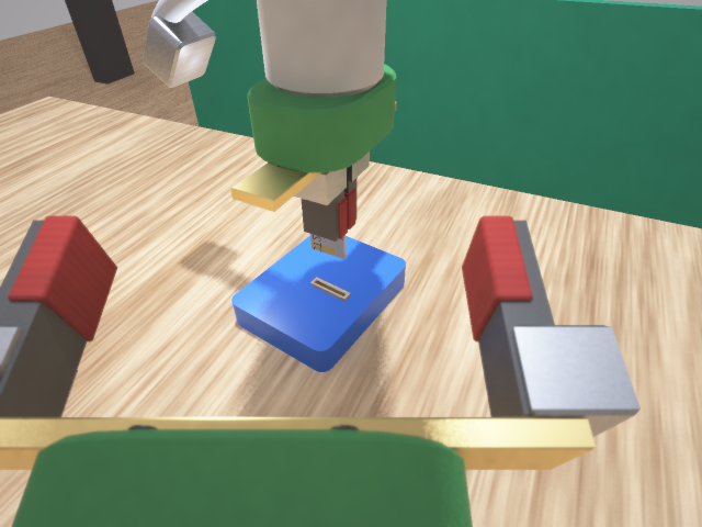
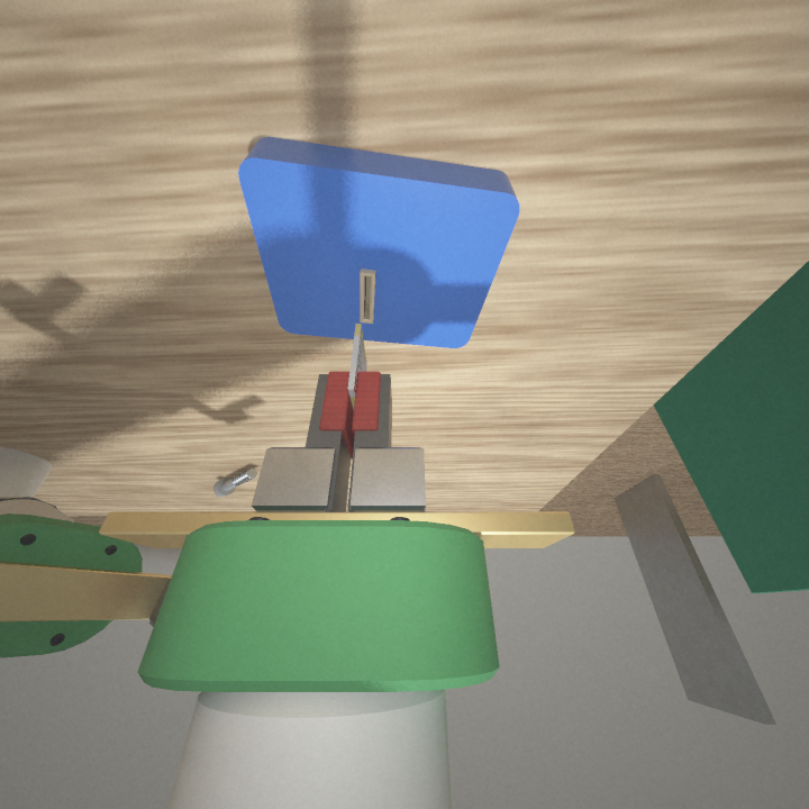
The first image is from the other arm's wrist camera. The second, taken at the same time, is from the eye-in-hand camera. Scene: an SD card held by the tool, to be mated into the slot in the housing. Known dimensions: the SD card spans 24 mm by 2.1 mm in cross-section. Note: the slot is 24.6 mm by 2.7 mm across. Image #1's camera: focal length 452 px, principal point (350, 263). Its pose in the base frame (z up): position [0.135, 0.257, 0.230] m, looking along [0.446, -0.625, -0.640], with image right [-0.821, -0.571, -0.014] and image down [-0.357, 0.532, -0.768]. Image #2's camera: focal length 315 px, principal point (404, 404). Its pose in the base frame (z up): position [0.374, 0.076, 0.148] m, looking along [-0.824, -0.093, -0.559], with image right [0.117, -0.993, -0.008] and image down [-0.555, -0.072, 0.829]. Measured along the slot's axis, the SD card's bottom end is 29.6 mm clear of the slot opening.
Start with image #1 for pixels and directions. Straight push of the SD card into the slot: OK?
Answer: No. Turn the SD card 6.7 degrees clockwise, as seen from its tail end. Then slide it straight in.
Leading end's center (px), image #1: (328, 253)
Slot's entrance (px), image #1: (330, 287)
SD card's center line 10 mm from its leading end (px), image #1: (327, 240)
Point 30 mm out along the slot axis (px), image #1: (328, 252)
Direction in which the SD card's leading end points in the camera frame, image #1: [0.00, 0.77, 0.64]
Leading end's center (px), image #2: (361, 345)
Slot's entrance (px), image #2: (367, 300)
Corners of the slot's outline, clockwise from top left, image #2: (364, 276), (370, 277), (369, 320), (363, 319)
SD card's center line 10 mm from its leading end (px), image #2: (360, 362)
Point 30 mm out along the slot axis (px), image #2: (361, 345)
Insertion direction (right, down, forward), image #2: [0.01, -0.83, 0.56]
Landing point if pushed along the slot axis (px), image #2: (367, 300)
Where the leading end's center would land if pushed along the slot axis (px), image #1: (330, 287)
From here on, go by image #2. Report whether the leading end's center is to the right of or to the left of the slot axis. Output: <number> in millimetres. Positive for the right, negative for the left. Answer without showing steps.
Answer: 0.0
